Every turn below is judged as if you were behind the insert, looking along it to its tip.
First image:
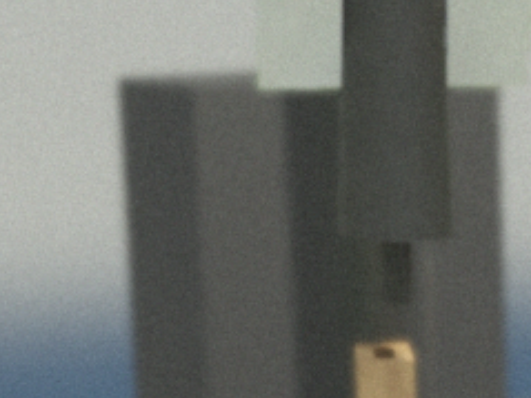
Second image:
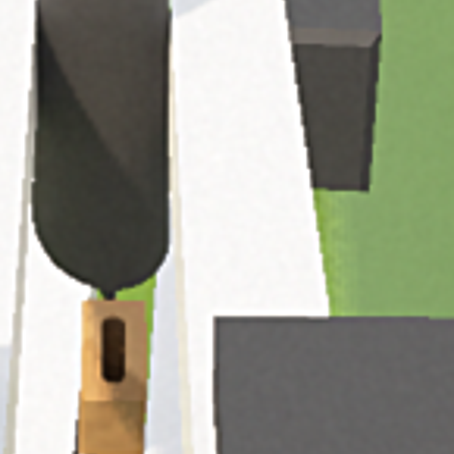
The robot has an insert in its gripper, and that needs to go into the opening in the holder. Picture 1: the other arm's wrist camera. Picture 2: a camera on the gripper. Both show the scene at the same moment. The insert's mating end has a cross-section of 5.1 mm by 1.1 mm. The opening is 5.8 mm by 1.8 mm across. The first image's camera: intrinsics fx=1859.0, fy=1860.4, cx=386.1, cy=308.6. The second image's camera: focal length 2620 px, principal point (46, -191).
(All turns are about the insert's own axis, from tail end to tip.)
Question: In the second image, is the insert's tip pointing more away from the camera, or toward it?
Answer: away
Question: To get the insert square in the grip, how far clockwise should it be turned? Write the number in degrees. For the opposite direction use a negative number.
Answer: 20
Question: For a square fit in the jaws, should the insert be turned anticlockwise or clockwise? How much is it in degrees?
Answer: 20° clockwise
